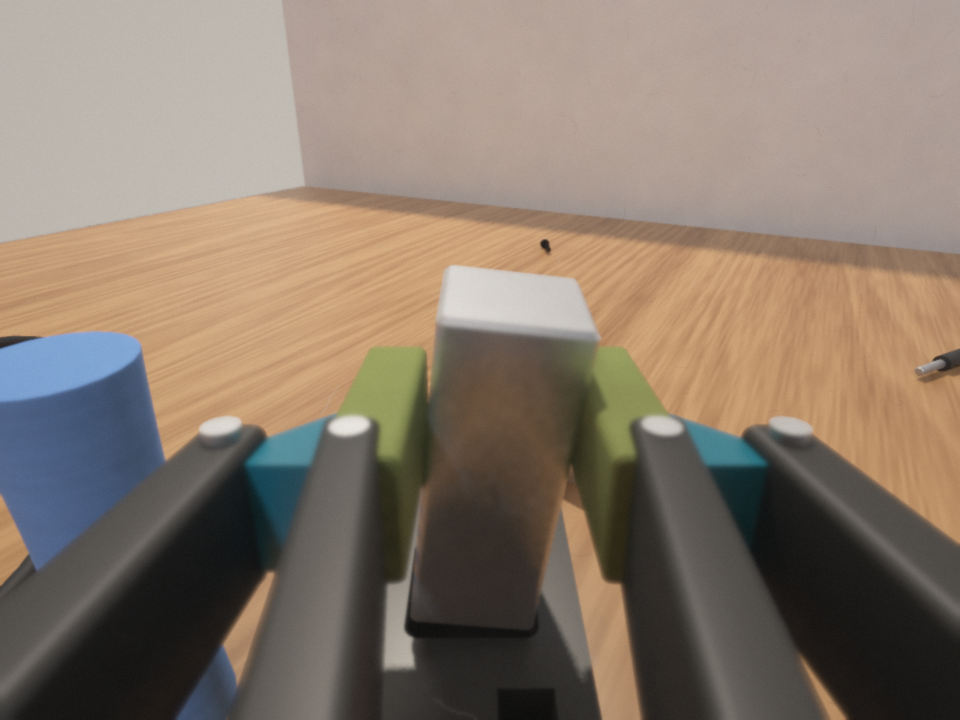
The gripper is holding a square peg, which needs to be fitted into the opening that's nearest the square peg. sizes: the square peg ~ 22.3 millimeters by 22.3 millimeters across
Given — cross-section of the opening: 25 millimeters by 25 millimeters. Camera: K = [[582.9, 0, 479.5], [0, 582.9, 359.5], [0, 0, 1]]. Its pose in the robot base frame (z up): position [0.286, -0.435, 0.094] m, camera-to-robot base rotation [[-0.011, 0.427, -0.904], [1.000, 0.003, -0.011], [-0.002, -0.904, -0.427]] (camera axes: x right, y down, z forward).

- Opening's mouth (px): (472, 584)
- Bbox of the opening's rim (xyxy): [402, 540, 540, 638]
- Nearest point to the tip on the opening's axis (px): (471, 573)
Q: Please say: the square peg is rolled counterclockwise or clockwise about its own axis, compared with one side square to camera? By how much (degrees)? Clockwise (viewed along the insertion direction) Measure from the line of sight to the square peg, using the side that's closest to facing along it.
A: Counterclockwise, 6.2°
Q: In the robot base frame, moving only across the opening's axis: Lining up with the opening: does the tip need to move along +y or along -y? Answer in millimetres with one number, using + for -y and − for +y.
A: 0
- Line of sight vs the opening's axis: 43.7°
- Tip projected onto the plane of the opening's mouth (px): (472, 590)
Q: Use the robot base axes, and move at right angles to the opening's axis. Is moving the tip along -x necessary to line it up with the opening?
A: Yes
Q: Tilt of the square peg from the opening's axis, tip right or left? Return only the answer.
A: Left
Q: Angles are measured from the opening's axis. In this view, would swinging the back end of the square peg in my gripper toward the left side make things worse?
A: No
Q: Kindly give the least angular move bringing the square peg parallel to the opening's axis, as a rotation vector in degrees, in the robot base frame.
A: [7, -3, 0]
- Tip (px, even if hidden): (472, 578)
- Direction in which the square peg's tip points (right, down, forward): [-0.11, 0.88, 0.47]
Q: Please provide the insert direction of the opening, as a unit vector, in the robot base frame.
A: [0.00, 0.00, -1.00]
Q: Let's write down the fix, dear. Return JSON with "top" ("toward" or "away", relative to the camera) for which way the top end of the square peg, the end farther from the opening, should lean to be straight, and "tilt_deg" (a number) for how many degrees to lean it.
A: {"top": "away", "tilt_deg": 3.0}
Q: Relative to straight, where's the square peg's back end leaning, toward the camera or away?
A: It's leaning toward the camera.
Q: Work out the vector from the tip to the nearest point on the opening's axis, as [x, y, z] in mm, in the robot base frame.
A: [-1.4, -0.1, 0.0]
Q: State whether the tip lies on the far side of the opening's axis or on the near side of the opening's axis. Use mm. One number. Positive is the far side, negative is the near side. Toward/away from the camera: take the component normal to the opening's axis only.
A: -1
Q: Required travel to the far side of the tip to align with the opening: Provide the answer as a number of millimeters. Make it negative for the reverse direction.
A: 1
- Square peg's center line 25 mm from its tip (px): (487, 479)
